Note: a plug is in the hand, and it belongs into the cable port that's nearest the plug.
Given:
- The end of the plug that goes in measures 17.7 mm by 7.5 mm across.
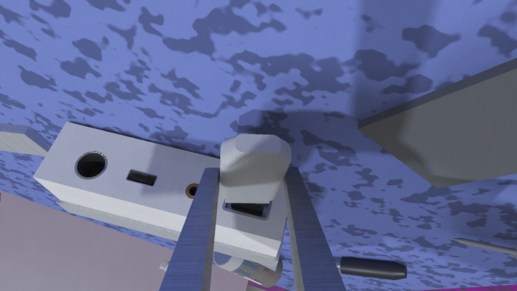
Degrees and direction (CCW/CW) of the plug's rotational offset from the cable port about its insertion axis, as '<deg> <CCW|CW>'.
15 CCW

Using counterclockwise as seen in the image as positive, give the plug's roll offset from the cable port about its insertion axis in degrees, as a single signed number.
15

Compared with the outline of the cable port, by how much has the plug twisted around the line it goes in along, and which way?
Anticlockwise, 15°.

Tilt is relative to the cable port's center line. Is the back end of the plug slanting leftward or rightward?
It slants rightward.

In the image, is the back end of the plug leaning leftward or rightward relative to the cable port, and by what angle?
Rightward, 4°

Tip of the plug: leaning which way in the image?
Left
